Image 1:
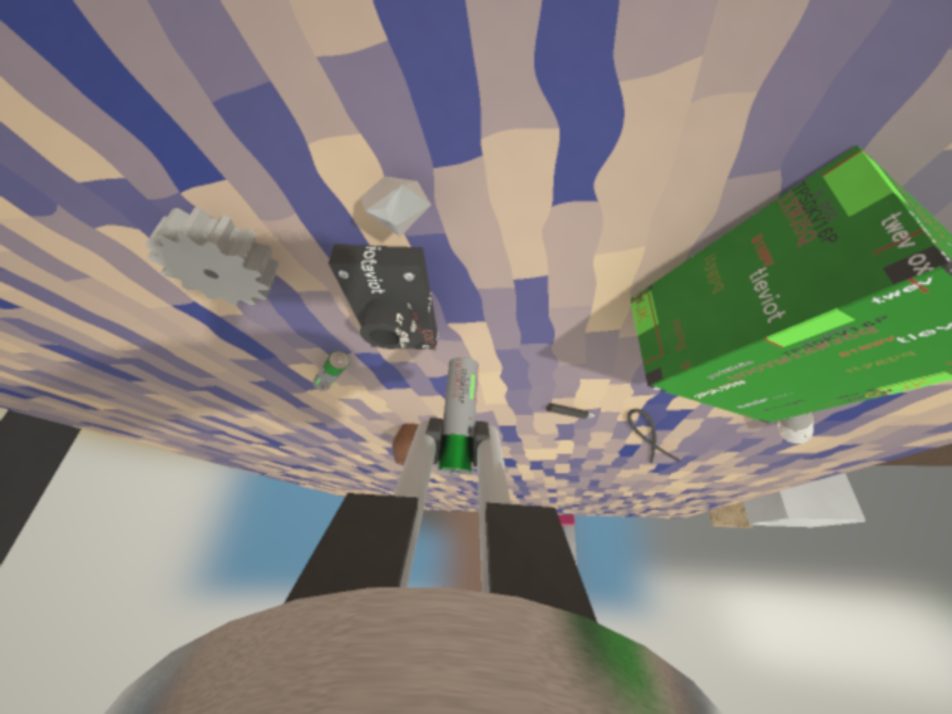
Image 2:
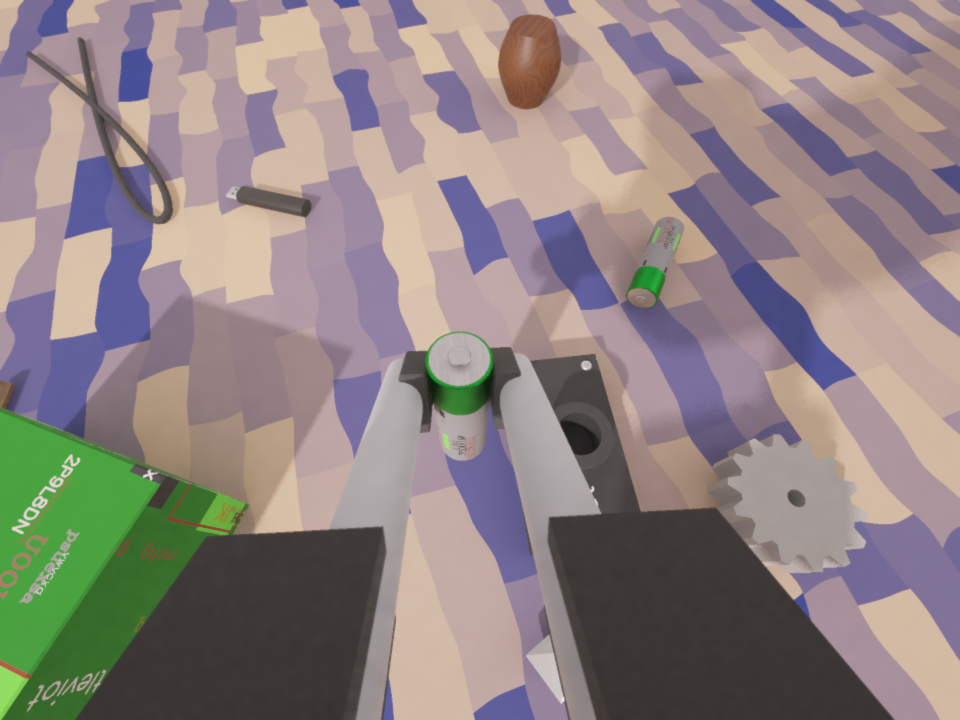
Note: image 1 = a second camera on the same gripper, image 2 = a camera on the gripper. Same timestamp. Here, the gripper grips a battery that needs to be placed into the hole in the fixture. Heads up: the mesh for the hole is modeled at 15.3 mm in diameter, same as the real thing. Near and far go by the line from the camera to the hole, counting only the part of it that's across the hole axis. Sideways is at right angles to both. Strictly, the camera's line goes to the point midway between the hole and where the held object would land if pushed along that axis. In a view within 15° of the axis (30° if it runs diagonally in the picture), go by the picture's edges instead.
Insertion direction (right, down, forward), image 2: [0.00, 0.46, 0.89]
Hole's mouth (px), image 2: (579, 433)

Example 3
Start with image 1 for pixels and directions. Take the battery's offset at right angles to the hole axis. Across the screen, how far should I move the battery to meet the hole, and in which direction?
39.5 mm to the left

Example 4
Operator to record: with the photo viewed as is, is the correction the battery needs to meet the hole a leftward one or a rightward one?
Leftward
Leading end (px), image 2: (462, 438)
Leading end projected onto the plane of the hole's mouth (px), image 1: (465, 340)
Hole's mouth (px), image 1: (384, 337)
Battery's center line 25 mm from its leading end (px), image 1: (459, 413)
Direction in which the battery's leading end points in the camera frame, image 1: [0.06, -0.89, 0.44]
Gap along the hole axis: 12.9 mm

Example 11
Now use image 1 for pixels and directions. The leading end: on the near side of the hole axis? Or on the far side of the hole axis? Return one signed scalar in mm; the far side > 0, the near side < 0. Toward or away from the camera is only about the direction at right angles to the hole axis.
-8.7

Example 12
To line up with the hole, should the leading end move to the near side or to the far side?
Far side
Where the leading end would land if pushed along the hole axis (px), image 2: (463, 450)
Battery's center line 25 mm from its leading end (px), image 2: (461, 406)

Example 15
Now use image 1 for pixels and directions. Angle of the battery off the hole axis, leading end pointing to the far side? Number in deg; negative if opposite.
-2
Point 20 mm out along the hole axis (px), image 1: (377, 373)
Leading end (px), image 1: (463, 363)
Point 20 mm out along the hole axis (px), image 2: (593, 413)
